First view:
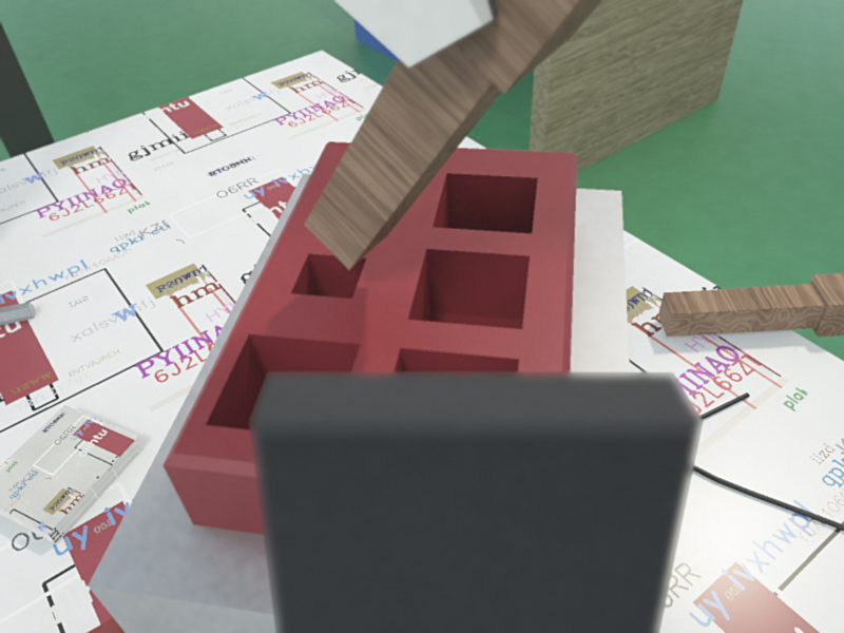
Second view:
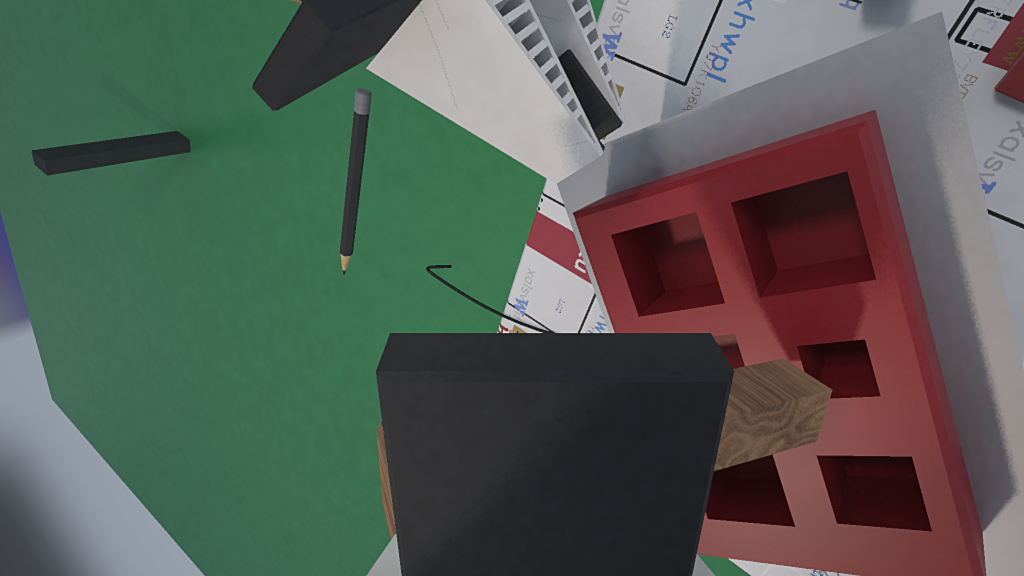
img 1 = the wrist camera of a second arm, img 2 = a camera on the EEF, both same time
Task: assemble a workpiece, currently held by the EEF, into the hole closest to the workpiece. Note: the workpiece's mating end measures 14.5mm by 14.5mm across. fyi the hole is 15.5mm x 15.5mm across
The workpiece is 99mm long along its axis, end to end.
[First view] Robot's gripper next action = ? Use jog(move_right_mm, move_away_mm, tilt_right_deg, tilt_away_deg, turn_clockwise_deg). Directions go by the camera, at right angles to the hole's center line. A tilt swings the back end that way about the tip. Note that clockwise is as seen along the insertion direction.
jog(-5.9, 2.6, -22, 27, -25)
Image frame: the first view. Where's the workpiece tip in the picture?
(346, 230)
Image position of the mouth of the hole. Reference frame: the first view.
(329, 275)
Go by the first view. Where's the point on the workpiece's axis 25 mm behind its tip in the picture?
(386, 172)
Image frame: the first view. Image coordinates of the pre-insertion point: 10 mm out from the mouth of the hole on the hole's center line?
(323, 243)
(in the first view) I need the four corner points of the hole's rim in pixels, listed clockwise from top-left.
(308, 253), (366, 257), (352, 298), (290, 293)
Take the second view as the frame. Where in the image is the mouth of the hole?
(837, 370)
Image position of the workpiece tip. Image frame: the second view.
(799, 398)
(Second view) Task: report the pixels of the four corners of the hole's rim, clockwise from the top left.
(796, 346), (865, 339), (880, 396), (812, 399)
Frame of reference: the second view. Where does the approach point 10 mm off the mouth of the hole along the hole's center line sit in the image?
(832, 389)
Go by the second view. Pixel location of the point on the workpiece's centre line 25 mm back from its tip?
(715, 419)
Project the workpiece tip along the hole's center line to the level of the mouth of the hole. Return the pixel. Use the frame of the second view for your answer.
(809, 371)
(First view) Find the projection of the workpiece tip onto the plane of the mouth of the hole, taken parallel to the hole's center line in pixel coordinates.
(354, 278)
